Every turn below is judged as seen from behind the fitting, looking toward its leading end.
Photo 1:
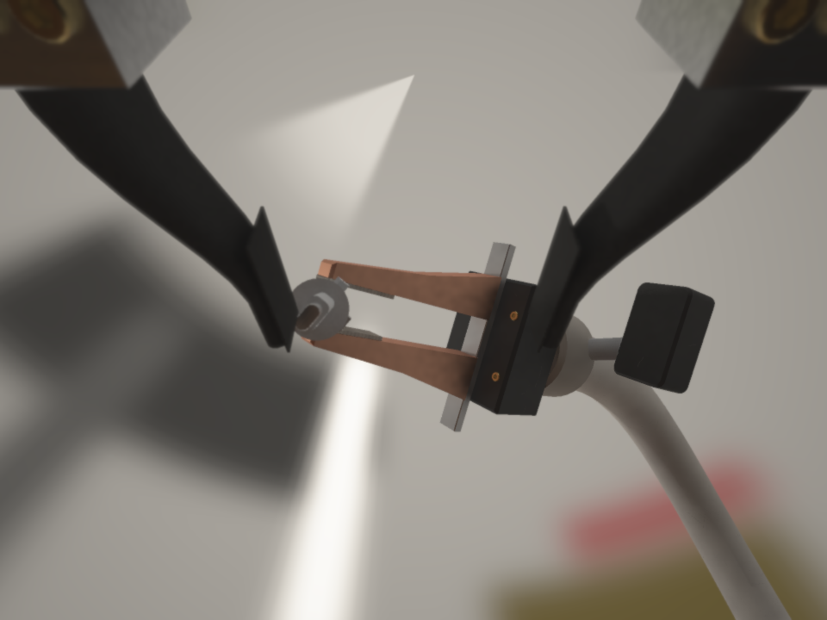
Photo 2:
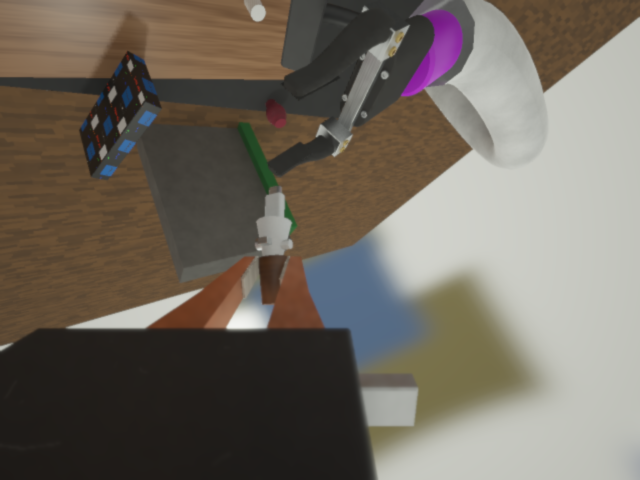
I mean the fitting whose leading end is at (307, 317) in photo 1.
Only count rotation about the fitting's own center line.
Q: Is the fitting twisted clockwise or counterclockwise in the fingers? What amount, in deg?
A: counterclockwise, 24 deg
